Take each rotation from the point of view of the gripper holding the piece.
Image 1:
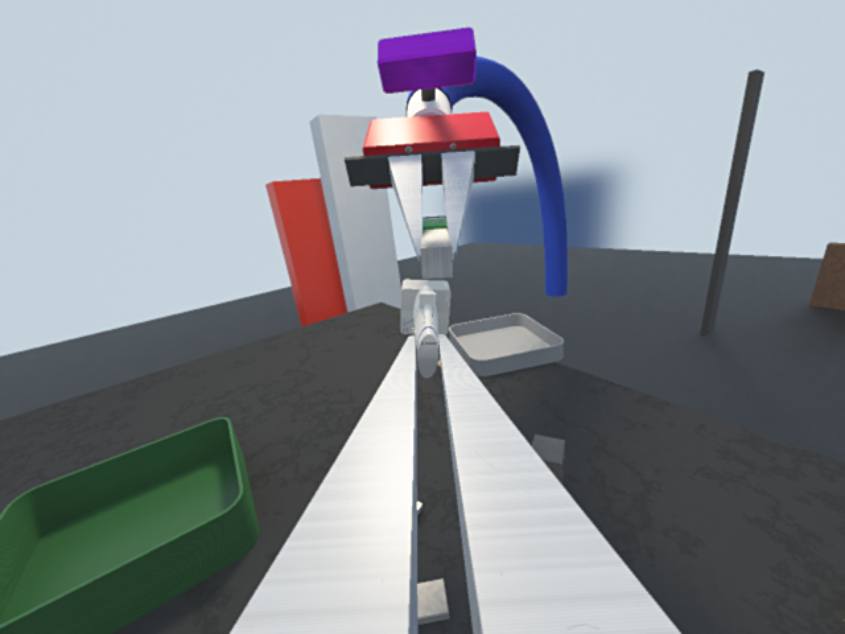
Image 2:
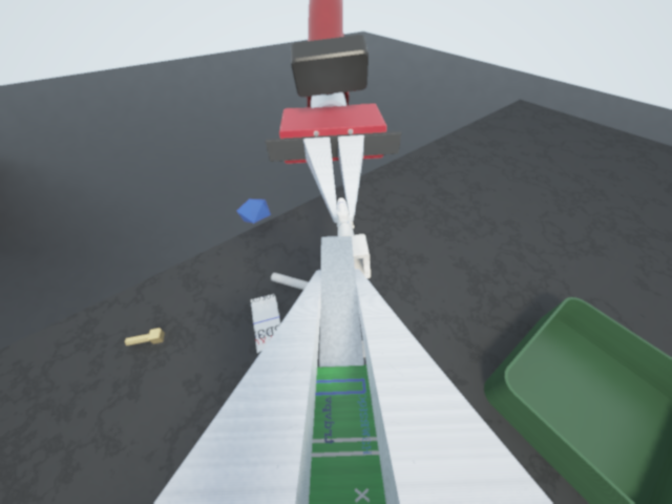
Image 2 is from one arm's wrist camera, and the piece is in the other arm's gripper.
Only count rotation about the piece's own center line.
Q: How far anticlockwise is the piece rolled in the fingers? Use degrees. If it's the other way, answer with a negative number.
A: -6
